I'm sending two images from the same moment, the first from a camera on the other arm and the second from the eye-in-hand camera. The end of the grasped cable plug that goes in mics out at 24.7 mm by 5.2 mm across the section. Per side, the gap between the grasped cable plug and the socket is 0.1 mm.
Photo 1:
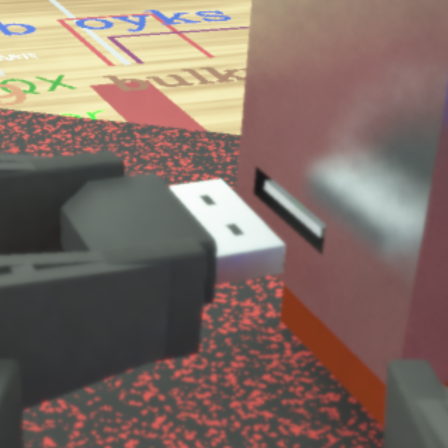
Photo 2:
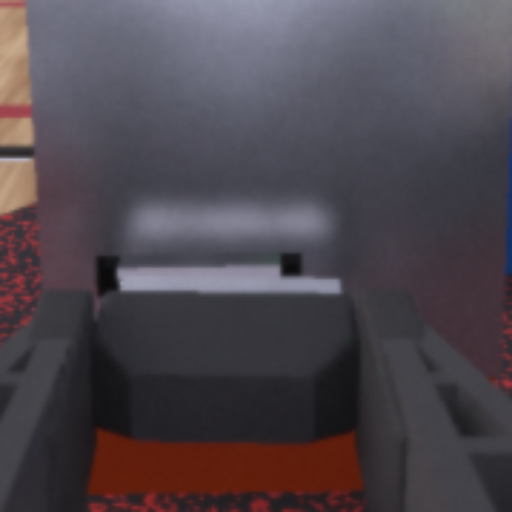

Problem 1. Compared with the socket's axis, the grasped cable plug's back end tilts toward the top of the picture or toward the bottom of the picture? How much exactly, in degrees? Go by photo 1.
down, 1°
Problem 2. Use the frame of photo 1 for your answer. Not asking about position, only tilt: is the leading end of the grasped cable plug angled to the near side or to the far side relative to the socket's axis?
near side
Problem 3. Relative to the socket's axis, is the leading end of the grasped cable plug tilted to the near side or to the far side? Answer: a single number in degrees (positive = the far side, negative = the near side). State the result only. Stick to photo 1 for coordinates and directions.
-2
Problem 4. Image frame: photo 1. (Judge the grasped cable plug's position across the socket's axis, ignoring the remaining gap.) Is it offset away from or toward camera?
Toward
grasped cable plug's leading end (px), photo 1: (251, 224)
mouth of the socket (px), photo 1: (287, 208)
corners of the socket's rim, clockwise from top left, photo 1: (255, 165), (326, 225), (322, 255), (253, 193)
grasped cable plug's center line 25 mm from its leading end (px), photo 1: (104, 247)
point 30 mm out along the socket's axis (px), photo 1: (119, 231)
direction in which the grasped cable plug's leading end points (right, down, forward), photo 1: [0.92, -0.17, 0.35]
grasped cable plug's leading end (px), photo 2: (231, 297)
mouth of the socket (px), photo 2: (199, 275)
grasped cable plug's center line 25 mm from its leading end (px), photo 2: (224, 390)
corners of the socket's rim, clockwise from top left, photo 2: (95, 255), (302, 252), (302, 295), (97, 298)
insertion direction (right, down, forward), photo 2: [0.01, -0.29, 0.96]
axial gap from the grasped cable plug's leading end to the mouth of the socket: 9 mm
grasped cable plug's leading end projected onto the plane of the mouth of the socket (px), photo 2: (231, 273)
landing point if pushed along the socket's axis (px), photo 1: (298, 217)
